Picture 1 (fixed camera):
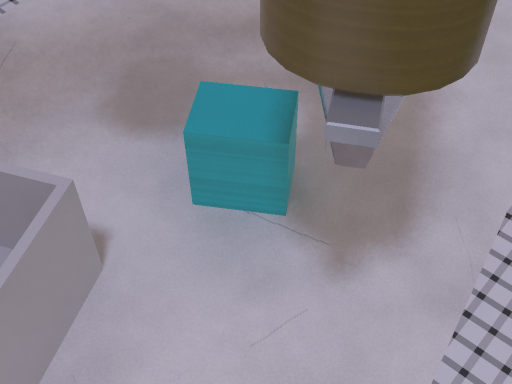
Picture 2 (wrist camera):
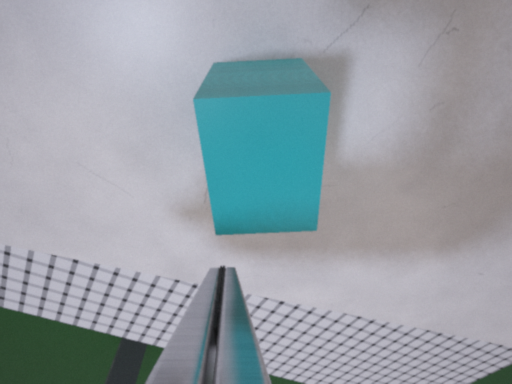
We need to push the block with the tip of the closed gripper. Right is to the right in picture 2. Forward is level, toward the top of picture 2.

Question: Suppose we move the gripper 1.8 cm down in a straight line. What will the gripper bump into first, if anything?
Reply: Nothing
